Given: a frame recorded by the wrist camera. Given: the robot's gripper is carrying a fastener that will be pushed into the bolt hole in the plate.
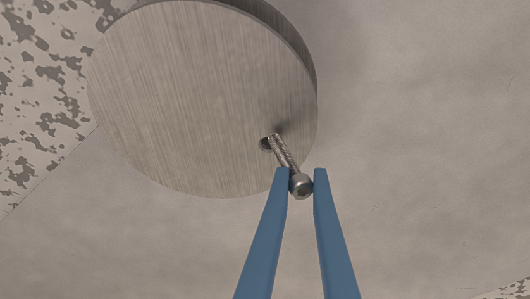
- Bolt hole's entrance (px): [268, 144]
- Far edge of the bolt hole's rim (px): [267, 151]
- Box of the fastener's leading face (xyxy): [267, 132, 280, 144]
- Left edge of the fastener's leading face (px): [267, 138]
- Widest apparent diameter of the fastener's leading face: 13 px
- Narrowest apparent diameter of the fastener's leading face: 11 px
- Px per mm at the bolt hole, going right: 2.3
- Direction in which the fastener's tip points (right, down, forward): [-0.37, -0.61, 0.70]
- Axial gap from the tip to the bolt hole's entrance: 2.4 mm
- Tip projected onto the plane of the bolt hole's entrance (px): [274, 135]

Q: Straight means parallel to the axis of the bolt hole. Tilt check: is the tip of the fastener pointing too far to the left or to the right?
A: left

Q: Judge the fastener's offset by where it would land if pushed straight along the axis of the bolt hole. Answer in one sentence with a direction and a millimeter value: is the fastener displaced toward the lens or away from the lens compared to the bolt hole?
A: It is displaced 5.6 mm toward the lens.
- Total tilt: 21°
